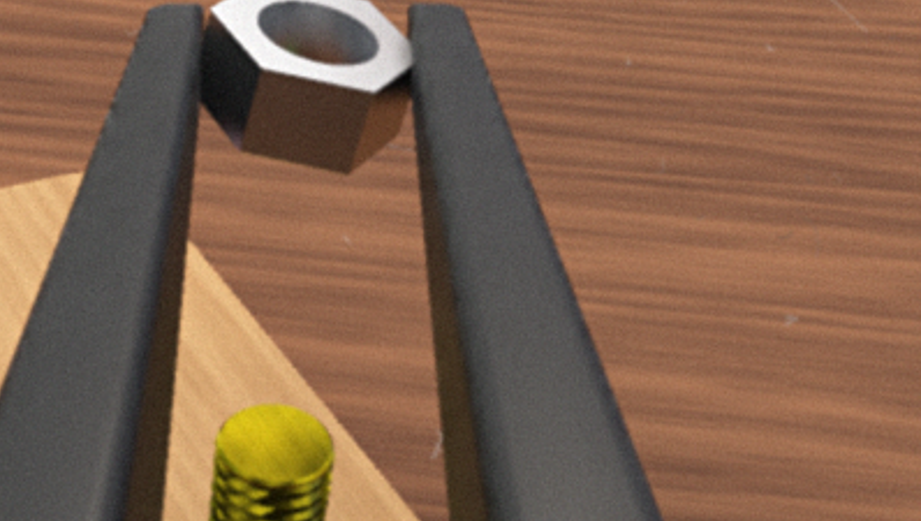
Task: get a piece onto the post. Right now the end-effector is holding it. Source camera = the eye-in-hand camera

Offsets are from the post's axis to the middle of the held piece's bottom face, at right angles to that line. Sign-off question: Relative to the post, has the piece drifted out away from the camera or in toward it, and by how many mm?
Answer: Out away from the camera, 14.8 mm
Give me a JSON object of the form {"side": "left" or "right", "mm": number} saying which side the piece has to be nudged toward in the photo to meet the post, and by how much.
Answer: {"side": "right", "mm": 1.3}
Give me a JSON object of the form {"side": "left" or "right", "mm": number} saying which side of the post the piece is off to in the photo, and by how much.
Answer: {"side": "left", "mm": 1.3}
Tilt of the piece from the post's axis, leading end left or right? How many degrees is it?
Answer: left, 8°
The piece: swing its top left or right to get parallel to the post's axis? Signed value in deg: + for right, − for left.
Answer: -8
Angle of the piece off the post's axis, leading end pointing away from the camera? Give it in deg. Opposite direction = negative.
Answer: -1
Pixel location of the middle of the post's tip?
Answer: (275, 441)
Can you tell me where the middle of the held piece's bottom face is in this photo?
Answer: (293, 116)
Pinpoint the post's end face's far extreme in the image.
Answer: (280, 402)
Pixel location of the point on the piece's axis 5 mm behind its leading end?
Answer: (311, 55)
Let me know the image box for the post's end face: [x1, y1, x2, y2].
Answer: [217, 401, 334, 483]
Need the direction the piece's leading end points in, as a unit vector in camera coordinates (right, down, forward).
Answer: [-0.24, 0.87, 0.42]
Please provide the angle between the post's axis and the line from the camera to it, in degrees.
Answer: 48°
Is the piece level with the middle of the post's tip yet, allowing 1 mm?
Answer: no
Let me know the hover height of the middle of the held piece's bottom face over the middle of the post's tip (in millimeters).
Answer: 15.7 mm
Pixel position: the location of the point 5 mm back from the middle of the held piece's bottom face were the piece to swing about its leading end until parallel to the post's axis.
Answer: (300, 53)
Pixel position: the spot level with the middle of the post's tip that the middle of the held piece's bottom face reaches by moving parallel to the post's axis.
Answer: (273, 299)
